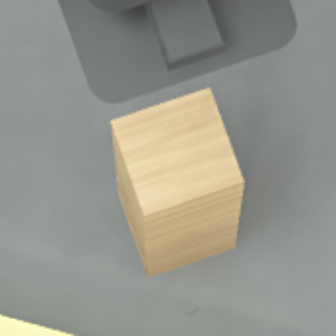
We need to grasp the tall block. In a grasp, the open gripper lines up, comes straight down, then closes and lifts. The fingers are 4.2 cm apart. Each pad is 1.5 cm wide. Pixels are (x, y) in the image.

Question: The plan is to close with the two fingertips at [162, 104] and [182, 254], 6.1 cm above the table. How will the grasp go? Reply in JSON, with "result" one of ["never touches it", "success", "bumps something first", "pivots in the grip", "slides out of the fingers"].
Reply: {"result": "success"}
